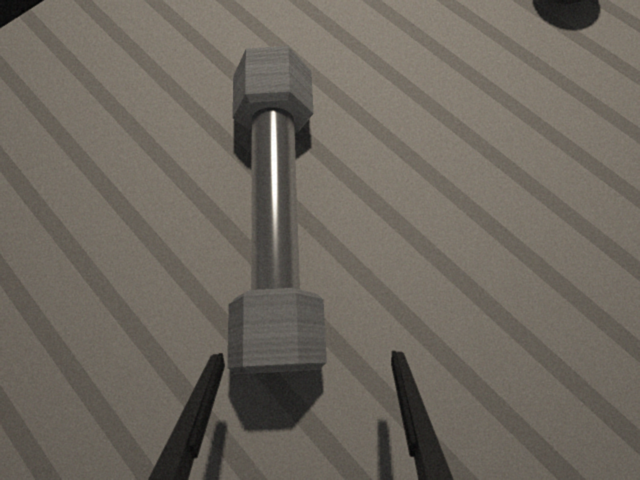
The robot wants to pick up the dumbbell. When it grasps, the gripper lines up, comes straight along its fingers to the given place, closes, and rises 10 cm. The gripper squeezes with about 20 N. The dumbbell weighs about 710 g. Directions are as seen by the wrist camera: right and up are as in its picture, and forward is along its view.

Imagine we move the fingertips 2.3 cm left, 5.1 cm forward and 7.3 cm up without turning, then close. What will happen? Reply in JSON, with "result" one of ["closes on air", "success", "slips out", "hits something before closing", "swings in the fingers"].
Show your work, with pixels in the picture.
Open fingertips: [204, 198] and [331, 195]
Their height above the table: 1.5 cm
Way in: clear.
The fingers overlap it by 2.8 cm from their tips.
Width at the pads: 2.3 cm
Once gripped, the pads press on it head-on.
Weight: about 710 g
Center of mass: [274, 201]
The pads can hold that.
Answer: {"result": "success"}

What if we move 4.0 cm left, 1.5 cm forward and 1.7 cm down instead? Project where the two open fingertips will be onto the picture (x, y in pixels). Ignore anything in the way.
[145, 385] and [297, 383]

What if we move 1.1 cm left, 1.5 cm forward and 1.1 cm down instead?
[209, 372] and [362, 370]

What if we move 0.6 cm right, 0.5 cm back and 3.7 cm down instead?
[236, 454] and [408, 452]

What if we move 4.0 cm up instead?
[224, 264] and [390, 261]
